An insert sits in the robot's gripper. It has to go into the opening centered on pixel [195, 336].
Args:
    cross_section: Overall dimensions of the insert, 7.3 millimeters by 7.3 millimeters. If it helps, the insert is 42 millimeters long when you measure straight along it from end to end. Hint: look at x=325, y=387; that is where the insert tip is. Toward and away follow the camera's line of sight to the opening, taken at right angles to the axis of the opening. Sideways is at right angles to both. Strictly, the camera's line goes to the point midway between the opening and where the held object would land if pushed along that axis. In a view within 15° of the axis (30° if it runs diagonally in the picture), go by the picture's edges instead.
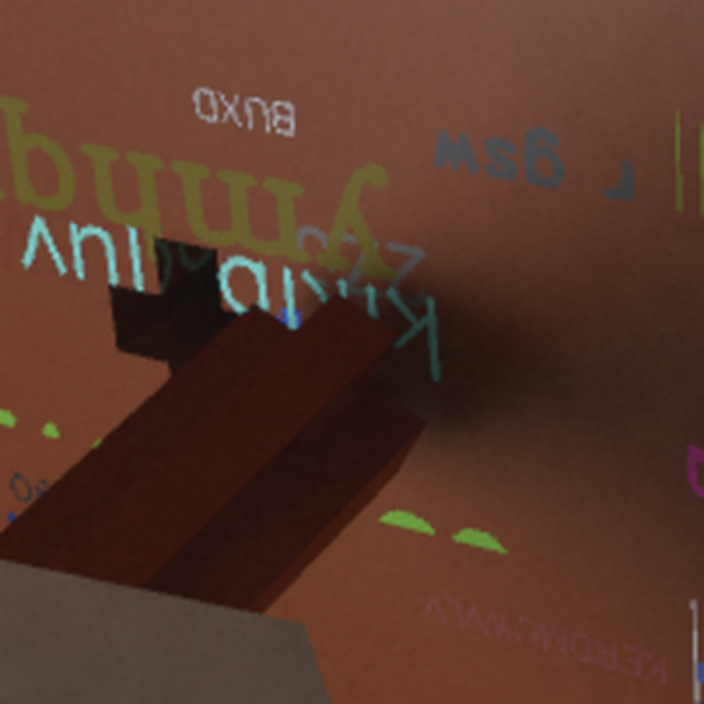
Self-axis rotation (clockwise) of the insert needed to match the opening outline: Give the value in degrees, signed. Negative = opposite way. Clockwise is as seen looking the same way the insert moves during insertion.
-30.2
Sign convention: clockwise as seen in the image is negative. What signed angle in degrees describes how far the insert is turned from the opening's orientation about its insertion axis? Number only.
-30.2
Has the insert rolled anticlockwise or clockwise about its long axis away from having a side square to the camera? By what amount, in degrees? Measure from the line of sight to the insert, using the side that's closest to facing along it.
13.4° anticlockwise
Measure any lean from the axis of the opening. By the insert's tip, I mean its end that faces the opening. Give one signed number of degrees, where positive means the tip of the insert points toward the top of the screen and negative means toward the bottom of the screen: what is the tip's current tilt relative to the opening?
3.8
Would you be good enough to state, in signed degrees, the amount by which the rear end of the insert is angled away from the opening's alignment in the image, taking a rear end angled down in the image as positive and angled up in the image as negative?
+3.8°
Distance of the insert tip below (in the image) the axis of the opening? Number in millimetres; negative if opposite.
+4
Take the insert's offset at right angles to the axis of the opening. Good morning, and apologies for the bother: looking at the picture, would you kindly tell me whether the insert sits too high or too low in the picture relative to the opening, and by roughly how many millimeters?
Too low, by 4 mm
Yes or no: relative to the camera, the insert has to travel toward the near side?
No
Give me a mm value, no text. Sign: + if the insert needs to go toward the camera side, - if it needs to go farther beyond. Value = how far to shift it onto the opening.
-6
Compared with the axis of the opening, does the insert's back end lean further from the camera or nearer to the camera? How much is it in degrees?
5.4° nearer
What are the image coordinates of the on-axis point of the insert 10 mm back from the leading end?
x=185, y=525
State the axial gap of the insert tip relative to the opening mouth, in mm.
2
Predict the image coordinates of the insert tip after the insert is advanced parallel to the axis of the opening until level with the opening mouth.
x=360, y=360
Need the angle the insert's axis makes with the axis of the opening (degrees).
6.6
